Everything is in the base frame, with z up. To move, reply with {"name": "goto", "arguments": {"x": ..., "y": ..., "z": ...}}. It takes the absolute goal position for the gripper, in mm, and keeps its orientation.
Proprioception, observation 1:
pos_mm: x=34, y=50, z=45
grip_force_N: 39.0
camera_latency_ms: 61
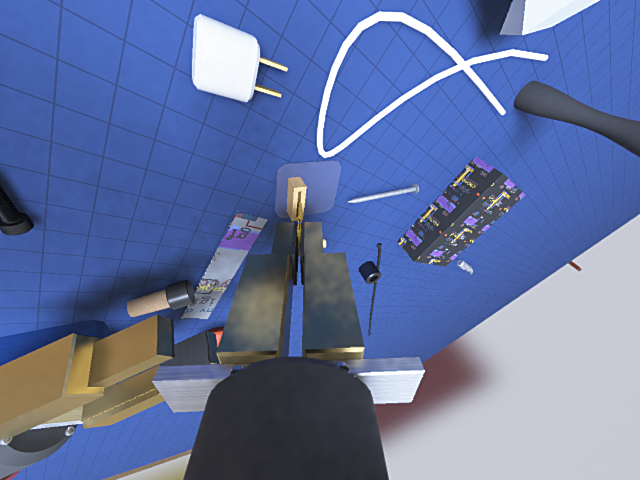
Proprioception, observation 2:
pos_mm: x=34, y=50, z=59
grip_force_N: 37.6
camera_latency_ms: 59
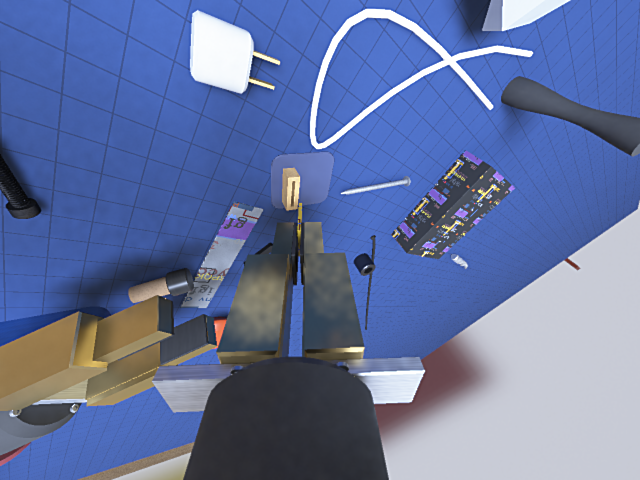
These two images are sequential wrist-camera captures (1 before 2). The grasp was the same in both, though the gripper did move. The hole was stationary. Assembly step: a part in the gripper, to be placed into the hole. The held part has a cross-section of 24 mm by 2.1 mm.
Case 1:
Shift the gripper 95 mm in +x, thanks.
{"name": "goto", "arguments": {"x": 129, "y": 50, "z": 59}}
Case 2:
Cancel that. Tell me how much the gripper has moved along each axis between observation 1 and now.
x=0, y=0, z=14
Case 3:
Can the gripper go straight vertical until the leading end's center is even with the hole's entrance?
{"name": "goto", "arguments": {"x": 34, "y": 50, "z": 37}}
